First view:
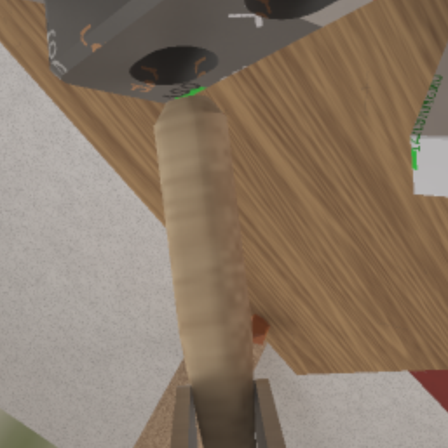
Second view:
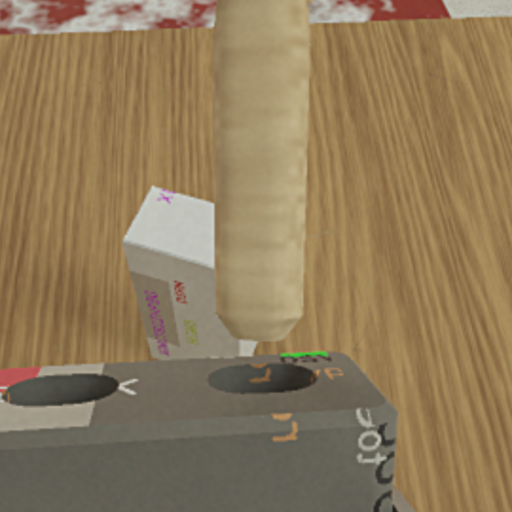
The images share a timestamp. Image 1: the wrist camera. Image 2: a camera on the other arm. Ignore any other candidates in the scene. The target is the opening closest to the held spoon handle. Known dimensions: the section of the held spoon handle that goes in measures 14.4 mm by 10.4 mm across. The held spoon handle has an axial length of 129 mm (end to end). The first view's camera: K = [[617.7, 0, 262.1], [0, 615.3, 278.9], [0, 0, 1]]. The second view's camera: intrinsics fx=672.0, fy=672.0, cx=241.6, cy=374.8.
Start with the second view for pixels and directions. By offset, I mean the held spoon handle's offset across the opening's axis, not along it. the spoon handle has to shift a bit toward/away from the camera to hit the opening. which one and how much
toward, 2.4 mm
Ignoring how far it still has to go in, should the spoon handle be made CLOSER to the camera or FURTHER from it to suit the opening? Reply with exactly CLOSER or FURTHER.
CLOSER
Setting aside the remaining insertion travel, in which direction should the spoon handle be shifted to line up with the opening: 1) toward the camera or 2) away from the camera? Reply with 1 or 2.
1
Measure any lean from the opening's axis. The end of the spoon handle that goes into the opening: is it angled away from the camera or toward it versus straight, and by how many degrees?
Toward the camera, 4°
